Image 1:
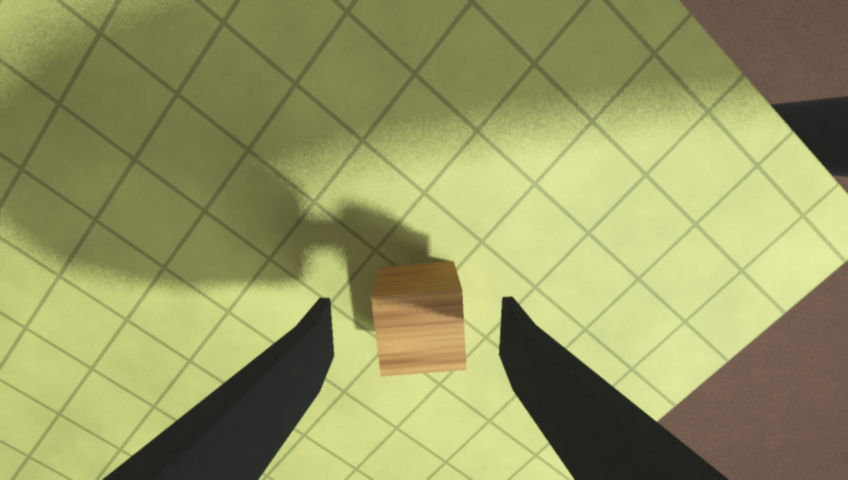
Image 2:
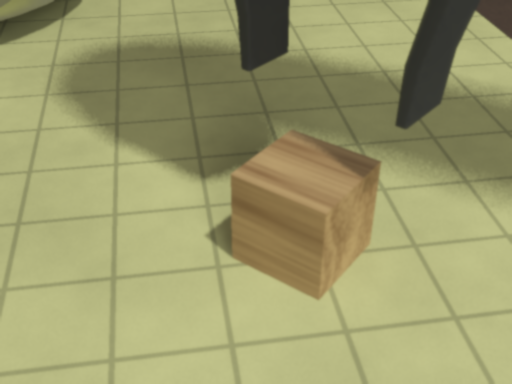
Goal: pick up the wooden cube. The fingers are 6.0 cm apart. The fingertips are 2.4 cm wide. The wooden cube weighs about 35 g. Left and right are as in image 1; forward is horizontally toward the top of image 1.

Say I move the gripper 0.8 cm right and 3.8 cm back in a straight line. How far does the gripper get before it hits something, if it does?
All the way
